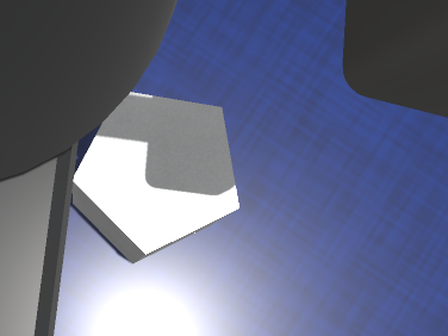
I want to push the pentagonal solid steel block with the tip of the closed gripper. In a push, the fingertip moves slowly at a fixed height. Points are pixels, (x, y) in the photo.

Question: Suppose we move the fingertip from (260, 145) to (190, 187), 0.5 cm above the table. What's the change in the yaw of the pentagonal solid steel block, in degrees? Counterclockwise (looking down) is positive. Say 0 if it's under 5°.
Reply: -15
